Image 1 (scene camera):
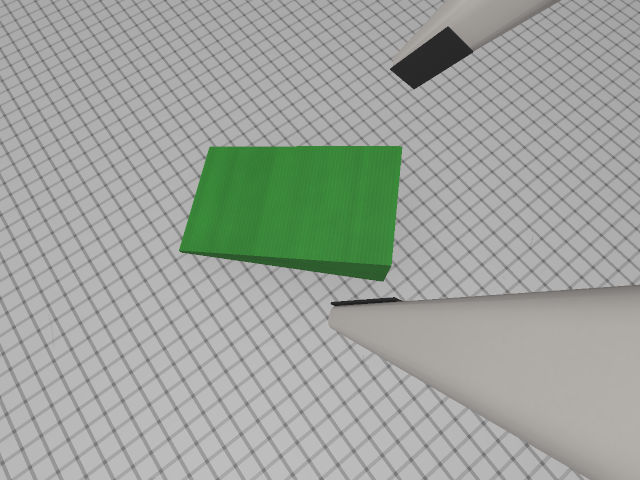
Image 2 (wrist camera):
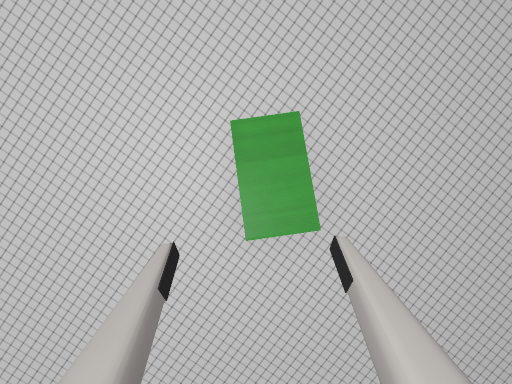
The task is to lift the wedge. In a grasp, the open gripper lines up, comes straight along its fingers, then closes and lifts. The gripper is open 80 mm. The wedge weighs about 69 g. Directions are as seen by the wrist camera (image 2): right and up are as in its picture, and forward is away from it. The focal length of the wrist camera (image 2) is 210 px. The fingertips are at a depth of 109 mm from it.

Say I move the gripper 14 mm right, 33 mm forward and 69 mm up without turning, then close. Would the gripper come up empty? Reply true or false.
true

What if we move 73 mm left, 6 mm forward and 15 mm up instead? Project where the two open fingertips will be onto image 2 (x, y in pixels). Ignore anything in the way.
(48, 217) and (195, 212)

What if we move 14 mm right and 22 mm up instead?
(204, 206) and (358, 200)

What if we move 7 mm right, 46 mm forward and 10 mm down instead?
(210, 245) and (318, 241)

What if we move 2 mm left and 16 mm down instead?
(173, 279) and (328, 272)
